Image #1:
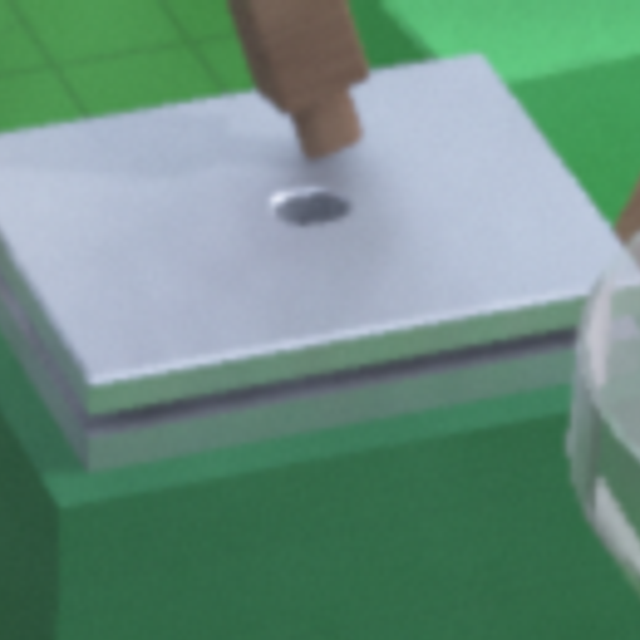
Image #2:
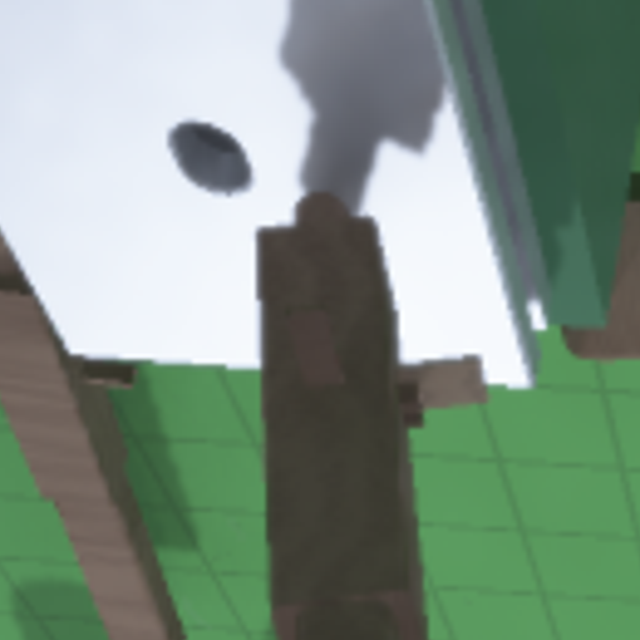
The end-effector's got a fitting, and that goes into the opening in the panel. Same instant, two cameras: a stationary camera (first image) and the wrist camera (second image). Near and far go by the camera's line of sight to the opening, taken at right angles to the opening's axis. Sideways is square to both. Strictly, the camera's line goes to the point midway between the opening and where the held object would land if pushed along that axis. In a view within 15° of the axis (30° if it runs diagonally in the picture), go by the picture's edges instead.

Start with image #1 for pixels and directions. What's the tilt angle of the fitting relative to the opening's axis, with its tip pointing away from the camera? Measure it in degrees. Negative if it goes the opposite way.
-9.3
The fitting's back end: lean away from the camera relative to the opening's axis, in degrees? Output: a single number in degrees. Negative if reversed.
9.3
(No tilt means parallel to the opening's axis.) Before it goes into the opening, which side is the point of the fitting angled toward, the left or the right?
It's angled toward the right.
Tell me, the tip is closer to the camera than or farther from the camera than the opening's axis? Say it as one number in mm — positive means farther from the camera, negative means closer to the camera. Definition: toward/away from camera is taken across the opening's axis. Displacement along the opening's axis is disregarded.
8.1
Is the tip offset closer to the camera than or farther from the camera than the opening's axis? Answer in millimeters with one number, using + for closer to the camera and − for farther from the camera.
-8.1
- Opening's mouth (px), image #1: (310, 206)
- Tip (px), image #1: (333, 144)
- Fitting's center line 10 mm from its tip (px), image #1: (298, 38)
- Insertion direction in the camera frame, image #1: [-0.07, 0.73, 0.68]
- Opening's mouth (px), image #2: (211, 159)
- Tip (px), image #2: (324, 225)
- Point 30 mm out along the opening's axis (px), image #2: (121, 534)
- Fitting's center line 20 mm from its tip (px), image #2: (336, 407)
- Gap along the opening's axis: 1.0 mm
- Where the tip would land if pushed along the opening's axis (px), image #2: (326, 213)
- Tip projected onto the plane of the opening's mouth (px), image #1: (333, 155)
